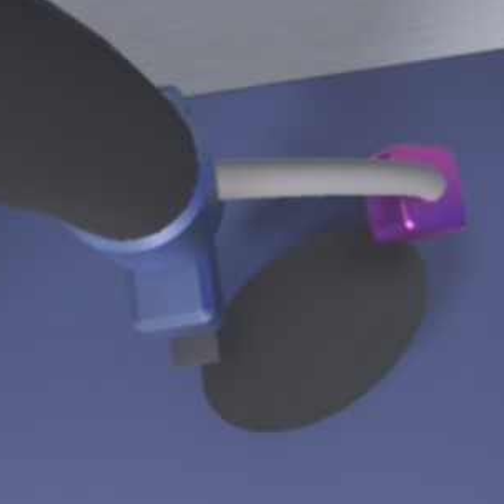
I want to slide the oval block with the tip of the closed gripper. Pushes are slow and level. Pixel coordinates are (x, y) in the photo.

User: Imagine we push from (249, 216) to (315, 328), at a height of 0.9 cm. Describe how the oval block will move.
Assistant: It slides along with almost no turn.
